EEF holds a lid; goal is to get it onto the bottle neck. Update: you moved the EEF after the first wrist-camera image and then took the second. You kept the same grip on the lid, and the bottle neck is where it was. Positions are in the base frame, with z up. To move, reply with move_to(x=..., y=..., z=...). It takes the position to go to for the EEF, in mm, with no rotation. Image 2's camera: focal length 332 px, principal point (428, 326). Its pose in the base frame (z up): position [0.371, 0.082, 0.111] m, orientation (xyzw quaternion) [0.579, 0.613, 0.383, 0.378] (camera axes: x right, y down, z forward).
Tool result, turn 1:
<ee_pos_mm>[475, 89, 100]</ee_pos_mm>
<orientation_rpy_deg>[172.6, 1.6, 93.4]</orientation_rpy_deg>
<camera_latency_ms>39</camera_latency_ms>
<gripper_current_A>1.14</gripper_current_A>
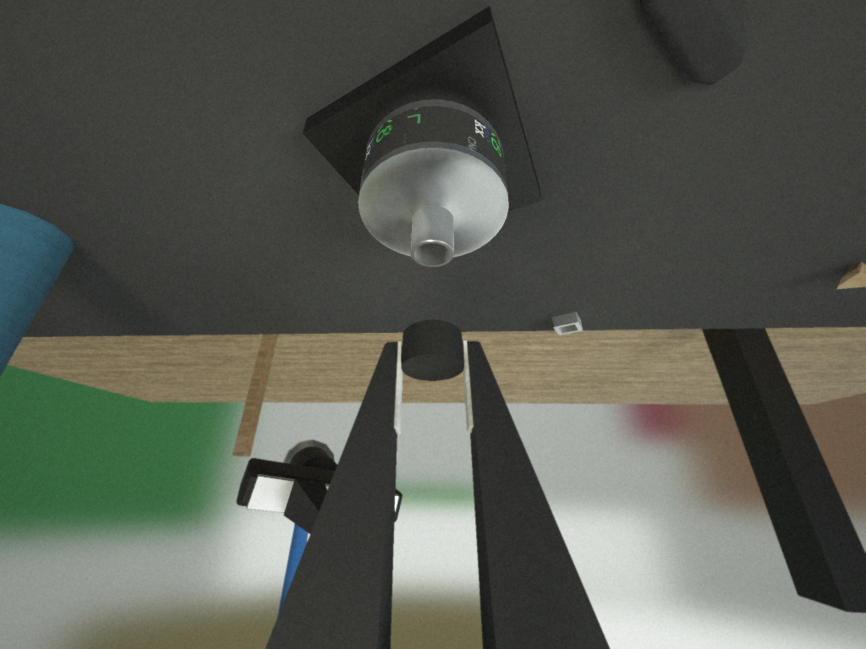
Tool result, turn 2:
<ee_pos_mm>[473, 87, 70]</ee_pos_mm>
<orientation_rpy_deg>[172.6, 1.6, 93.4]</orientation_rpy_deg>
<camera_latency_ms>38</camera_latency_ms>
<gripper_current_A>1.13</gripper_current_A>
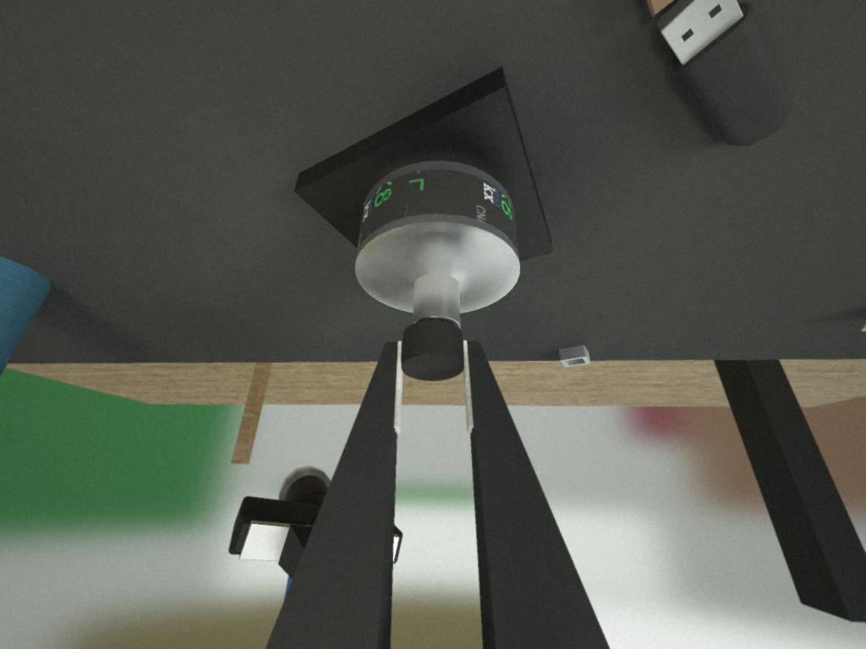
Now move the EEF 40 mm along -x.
move_to(x=433, y=87, z=70)
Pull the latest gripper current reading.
1.13 A
